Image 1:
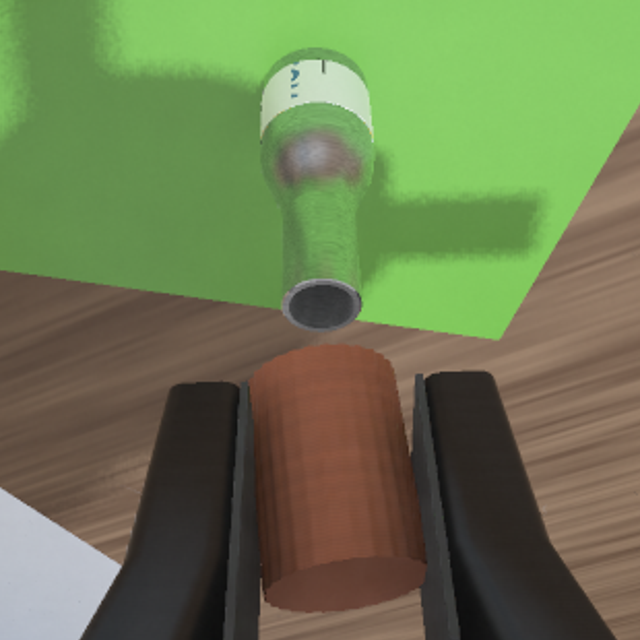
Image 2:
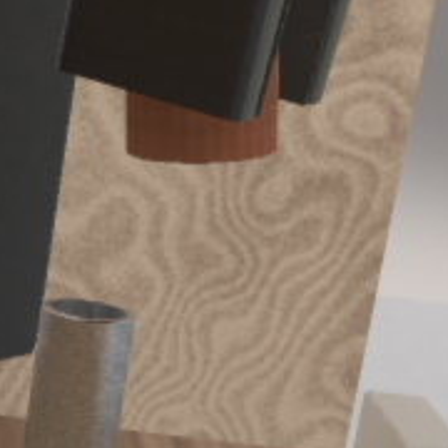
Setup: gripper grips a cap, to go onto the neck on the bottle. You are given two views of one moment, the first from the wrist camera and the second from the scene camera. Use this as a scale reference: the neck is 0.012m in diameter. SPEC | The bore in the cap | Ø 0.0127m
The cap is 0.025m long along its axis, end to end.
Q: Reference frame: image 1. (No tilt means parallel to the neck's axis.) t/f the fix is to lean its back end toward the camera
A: true
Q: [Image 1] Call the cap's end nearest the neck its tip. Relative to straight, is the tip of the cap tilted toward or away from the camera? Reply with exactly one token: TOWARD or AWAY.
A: TOWARD
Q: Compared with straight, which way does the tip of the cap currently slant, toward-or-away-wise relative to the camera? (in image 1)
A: Toward the camera
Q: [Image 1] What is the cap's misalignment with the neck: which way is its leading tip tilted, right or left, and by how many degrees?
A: Left, 5 degrees
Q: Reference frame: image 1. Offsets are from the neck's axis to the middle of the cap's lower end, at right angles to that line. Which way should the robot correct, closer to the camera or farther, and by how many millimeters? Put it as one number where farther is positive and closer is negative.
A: +11.1 mm
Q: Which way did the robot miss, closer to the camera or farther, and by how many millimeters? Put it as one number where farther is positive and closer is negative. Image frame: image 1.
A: -11.1 mm
